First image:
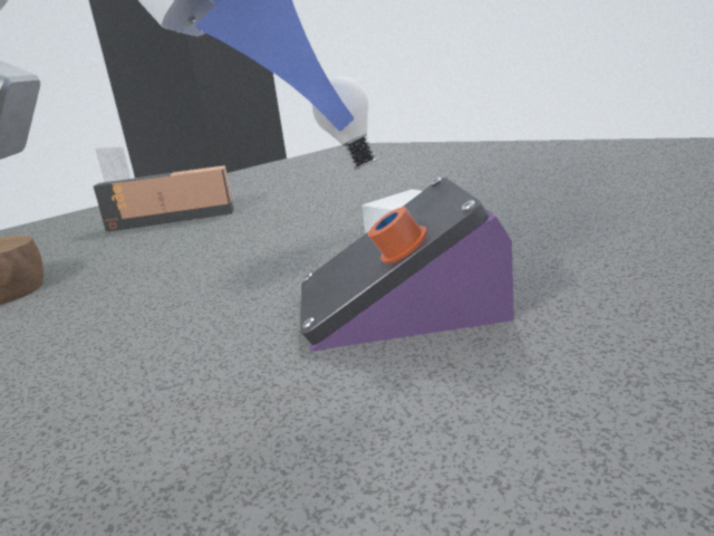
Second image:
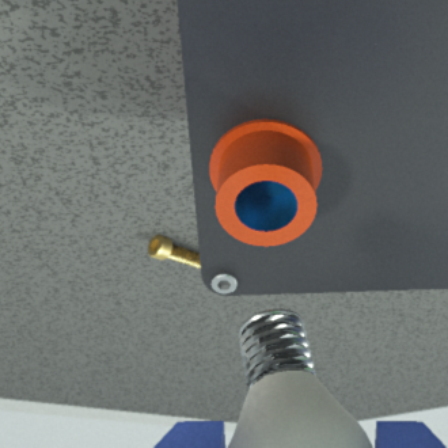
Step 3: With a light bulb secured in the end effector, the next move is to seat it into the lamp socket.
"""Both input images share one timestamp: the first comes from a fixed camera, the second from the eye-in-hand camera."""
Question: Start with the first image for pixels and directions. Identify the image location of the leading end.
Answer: (366, 165)
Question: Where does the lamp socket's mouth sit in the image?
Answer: (386, 221)
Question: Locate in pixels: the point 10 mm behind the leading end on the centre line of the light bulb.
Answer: (356, 143)
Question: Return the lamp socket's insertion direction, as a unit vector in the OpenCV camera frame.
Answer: [0.59, 0.74, 0.33]
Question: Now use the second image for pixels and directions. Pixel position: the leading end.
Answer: (270, 326)
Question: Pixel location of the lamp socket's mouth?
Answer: (266, 206)
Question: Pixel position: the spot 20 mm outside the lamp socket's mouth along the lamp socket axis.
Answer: (266, 274)
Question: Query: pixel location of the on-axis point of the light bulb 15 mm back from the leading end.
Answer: (286, 406)
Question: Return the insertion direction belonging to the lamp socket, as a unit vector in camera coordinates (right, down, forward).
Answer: [-0.04, -0.50, 0.87]
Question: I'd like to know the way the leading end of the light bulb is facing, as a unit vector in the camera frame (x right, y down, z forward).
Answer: [-0.20, -0.66, 0.72]
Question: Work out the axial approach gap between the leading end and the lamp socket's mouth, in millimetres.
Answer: 25.3
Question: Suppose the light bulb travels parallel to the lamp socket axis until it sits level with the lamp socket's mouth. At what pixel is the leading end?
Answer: (269, 235)
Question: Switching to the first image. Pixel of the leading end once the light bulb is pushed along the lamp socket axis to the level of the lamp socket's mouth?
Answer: (399, 210)
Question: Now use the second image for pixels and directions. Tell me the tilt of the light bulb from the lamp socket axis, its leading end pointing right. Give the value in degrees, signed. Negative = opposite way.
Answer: -9
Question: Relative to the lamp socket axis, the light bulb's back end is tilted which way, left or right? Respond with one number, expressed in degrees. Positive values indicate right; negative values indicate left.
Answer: 9
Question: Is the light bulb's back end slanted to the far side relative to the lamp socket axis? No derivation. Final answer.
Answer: Yes
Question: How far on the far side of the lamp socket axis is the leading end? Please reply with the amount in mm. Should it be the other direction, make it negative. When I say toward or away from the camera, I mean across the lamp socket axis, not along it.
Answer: 7.4
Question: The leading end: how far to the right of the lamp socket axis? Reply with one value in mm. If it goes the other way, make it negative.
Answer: 0.6
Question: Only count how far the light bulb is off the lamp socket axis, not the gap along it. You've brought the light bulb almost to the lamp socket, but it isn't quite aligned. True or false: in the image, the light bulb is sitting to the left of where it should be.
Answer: False
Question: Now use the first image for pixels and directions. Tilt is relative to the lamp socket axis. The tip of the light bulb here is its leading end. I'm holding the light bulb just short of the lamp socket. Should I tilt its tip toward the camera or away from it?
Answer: Away from the camera.
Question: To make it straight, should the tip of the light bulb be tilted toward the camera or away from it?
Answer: The tip should be tilted 9° away from the camera.
